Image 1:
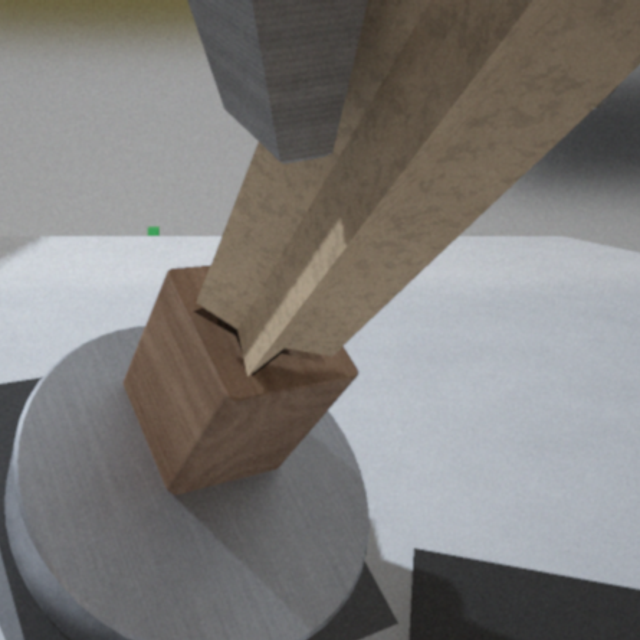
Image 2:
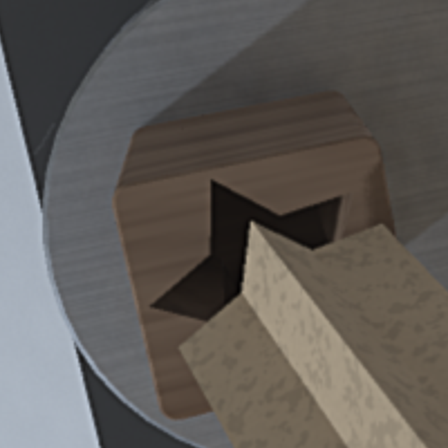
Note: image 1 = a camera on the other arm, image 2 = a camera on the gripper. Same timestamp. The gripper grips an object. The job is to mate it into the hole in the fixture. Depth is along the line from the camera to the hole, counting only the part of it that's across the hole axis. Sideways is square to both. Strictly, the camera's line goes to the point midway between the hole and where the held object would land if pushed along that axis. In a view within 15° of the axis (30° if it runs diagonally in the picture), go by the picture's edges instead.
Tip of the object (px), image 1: [270, 310]
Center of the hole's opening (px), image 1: [263, 321]
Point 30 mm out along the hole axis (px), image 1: [334, 203]
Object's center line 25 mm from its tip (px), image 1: [314, 244]
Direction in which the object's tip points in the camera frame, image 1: [-0.12, 0.29, 0.95]
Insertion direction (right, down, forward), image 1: [-0.28, 0.57, 0.78]
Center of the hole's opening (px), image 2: [271, 278]
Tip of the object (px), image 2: [295, 307]
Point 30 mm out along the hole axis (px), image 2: [287, 368]
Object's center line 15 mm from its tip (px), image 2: [344, 373]
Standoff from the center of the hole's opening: 6 mm
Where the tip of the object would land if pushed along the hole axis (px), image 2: [292, 291]
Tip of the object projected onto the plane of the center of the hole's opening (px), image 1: [258, 331]
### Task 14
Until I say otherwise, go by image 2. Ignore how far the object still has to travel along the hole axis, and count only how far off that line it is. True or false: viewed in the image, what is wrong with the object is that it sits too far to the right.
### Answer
True
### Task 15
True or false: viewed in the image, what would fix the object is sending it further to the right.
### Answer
False
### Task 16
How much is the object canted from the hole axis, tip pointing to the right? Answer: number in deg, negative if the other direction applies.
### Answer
-14
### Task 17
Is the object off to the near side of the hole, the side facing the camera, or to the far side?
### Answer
far
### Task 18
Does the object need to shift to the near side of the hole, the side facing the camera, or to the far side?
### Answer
near
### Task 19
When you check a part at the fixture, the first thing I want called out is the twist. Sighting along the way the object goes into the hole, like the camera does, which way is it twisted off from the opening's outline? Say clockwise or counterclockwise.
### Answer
clockwise
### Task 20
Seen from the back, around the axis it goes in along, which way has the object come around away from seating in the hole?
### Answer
Clockwise
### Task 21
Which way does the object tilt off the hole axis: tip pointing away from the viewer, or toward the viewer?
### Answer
Toward
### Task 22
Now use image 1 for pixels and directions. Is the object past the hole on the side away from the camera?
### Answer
No
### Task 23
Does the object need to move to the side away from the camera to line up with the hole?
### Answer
Yes
